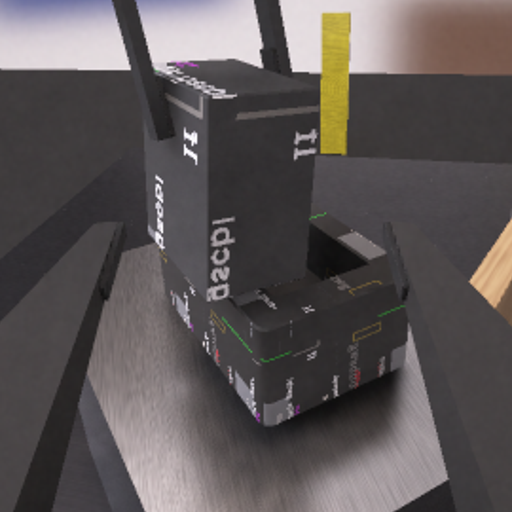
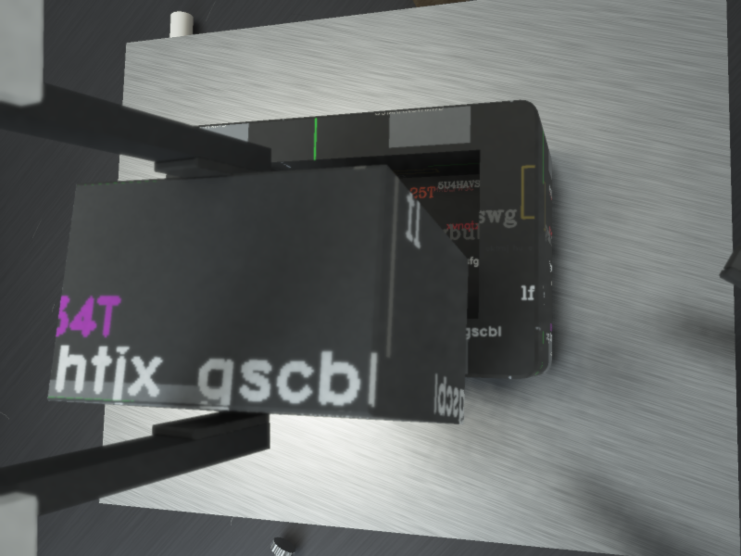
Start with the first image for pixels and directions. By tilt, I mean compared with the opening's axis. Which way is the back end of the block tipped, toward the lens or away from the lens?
Away from the lens

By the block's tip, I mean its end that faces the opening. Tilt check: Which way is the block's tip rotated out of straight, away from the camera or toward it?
The tip is rotated 3° toward the camera.

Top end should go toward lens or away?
toward

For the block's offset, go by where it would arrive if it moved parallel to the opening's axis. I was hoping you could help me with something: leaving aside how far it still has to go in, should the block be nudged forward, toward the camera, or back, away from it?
back

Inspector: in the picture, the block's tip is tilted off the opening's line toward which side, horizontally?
Left

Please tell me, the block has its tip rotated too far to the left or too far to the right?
Too far to the left.

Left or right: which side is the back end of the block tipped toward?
Right

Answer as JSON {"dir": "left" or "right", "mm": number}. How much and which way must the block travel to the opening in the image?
{"dir": "right", "mm": 22.9}

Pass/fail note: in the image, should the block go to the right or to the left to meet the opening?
To the right
